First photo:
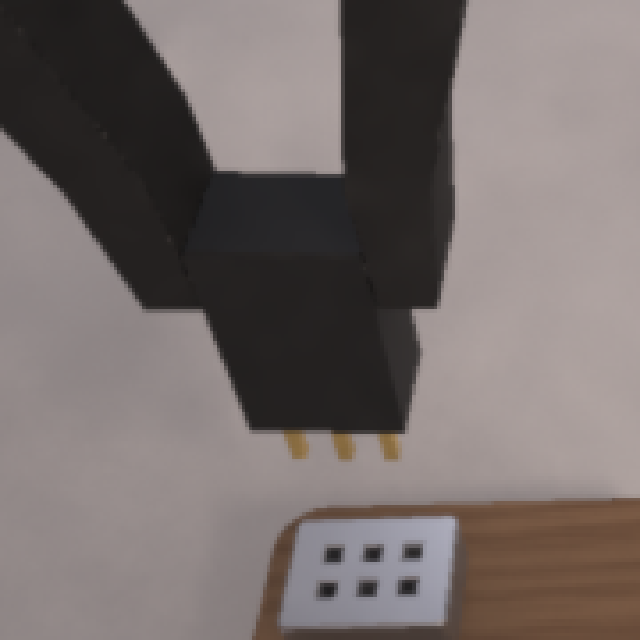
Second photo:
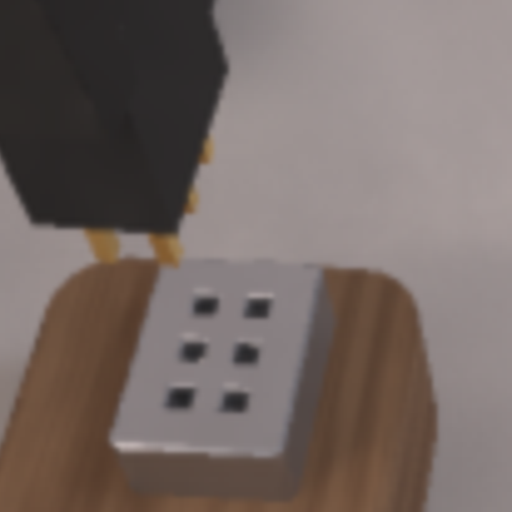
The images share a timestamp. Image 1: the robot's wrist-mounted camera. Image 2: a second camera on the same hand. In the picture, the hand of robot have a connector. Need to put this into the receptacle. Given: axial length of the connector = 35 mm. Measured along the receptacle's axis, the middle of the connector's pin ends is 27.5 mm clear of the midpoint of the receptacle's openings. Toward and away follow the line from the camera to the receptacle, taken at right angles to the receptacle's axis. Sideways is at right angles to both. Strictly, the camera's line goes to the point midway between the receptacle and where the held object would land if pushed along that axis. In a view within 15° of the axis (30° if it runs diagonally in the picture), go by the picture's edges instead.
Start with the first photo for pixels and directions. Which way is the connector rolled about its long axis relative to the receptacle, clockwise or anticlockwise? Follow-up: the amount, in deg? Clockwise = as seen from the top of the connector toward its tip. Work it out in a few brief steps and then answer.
Across its tip, its midline runs from (298, 434) to (403, 436)
Matched to the receptacle, that would run from (298, 435) to (403, 435)
So it's rolled about 2° clockwise
Answer: clockwise, 2°

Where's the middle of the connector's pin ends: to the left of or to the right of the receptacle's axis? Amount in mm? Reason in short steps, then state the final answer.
Tip at (351, 435), receptacle at (369, 569)
Gap along the axis ≈ 27.5 mm
Pushed straight in, it lands at (397, 562)
Its miss has a component of 28.7 px to the right
Scale that way ≈ 8.19 px/mm
Offset = 28.7 / 8.19 = 3.5 mm
Answer: right, 3.5 mm

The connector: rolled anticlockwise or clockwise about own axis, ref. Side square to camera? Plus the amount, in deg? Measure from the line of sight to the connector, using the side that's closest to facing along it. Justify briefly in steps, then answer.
Across its tip, its midline runs from (298, 434) to (403, 436)
Square to the camera, that would run from (298, 451) to (402, 420)
So it's rolled about 23° clockwise
Answer: clockwise, 23°
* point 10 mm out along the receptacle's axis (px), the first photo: (352, 527)
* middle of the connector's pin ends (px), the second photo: (157, 203)
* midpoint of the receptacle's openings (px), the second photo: (219, 350)
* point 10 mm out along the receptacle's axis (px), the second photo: (198, 290)
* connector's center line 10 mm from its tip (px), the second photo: (128, 129)
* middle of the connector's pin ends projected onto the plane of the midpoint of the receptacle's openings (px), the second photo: (220, 382)

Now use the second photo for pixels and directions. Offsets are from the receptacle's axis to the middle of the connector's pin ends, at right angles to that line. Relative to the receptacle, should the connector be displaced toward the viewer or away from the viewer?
Away from the viewer

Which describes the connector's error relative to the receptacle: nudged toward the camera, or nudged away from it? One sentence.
It's nudged toward the camera.
